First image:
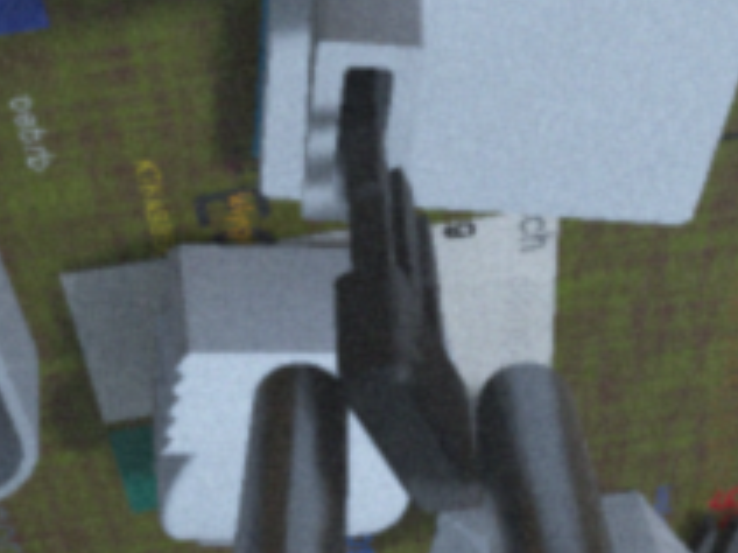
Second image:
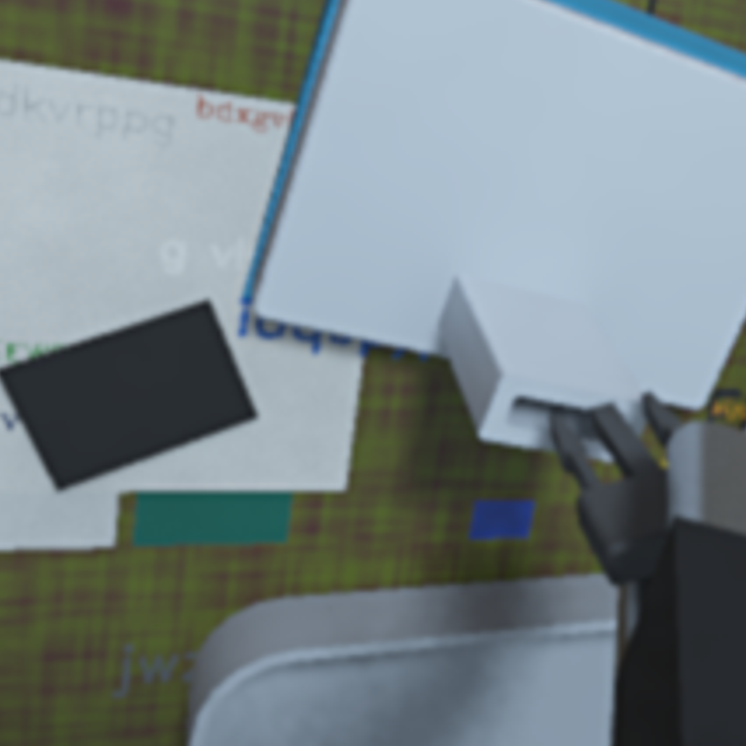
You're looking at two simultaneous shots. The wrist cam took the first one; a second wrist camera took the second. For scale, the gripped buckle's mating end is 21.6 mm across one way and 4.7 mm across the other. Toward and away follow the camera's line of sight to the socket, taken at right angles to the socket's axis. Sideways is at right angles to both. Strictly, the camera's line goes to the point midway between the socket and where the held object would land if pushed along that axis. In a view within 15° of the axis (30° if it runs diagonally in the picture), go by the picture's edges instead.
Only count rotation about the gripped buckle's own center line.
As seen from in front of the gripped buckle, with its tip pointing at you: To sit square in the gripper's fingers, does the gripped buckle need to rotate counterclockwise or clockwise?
Counterclockwise
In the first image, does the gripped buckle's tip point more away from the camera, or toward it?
Away
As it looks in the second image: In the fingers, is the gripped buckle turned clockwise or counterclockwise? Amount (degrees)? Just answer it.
22° counterclockwise
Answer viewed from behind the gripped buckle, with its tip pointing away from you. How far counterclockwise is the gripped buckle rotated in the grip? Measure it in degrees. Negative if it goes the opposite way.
22
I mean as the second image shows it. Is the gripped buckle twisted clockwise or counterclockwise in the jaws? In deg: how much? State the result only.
22° counterclockwise
